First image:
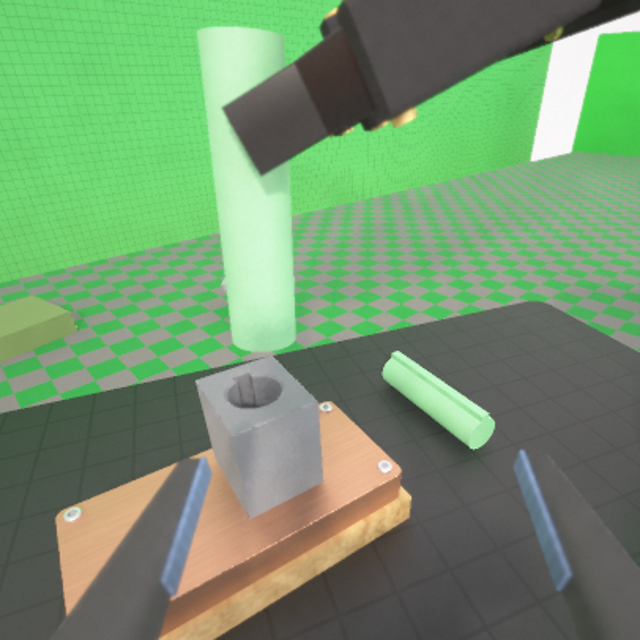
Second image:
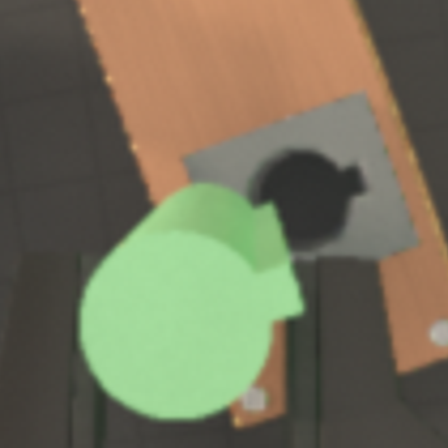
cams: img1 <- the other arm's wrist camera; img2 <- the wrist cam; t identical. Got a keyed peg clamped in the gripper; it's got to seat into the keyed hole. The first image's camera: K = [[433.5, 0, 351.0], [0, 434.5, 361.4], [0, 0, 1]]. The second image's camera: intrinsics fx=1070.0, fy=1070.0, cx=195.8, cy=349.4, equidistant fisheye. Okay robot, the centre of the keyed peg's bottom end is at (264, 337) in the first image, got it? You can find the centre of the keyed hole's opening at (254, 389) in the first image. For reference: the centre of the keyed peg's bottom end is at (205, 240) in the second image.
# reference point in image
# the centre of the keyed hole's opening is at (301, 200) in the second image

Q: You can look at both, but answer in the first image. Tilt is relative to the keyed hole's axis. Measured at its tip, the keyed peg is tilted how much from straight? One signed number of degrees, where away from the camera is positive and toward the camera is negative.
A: -3.8°

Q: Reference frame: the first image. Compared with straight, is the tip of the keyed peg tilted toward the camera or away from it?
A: The tip is tilted 3.8° toward the camera.

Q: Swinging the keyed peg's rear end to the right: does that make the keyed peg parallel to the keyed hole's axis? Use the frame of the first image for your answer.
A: no

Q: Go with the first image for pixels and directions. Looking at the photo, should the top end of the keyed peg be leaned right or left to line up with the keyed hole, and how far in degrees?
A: Left, 3.2°

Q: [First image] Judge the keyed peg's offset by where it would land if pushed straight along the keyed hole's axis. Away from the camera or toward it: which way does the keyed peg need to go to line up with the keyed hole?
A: away

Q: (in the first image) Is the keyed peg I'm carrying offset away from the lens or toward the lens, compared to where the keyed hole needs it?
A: It's offset toward the lens.

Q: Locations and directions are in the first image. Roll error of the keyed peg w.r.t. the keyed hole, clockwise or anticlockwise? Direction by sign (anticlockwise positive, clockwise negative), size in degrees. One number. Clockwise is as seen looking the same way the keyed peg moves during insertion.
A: -2.2
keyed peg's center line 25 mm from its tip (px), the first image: (257, 247)
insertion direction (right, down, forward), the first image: [0.01, 0.84, 0.54]
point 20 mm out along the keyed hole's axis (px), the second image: (298, 203)
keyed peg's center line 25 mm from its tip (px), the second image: (198, 262)
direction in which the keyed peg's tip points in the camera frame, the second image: [0.05, -0.22, 0.98]
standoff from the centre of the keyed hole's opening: 27 mm
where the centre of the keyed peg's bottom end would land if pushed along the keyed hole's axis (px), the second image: (222, 231)
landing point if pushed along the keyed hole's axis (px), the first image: (275, 413)
